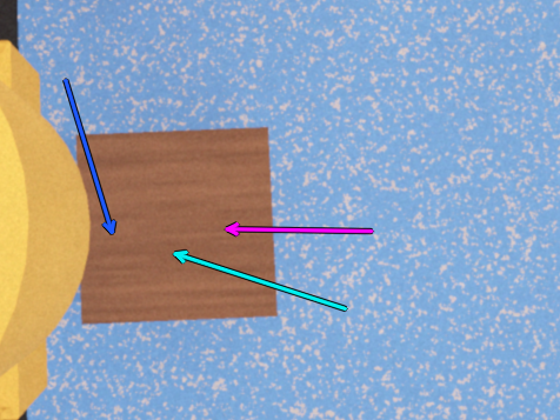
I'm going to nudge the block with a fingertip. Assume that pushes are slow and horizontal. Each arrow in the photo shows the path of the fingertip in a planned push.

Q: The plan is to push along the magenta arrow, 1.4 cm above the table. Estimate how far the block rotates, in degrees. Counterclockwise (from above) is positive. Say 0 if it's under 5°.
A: 0

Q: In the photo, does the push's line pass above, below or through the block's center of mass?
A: Through it

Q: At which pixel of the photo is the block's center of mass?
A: (177, 225)
